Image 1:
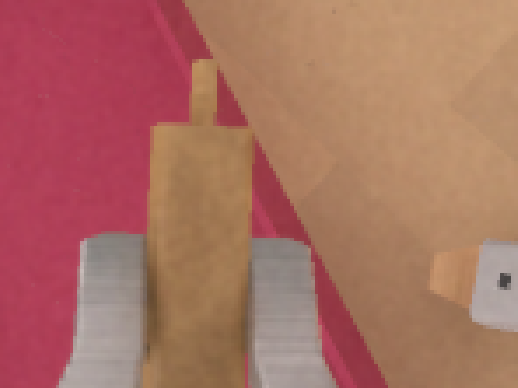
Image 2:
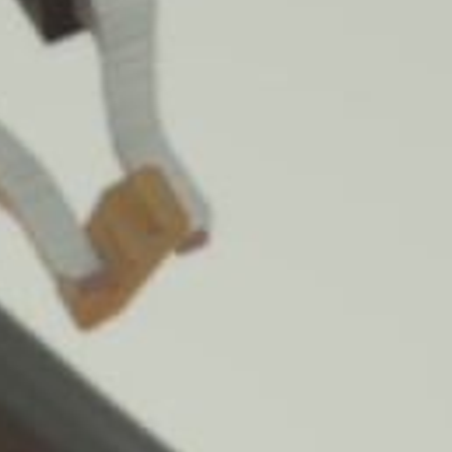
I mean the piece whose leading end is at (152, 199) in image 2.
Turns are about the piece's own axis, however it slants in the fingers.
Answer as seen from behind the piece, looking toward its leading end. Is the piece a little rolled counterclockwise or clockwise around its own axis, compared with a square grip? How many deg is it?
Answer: clockwise, 8°
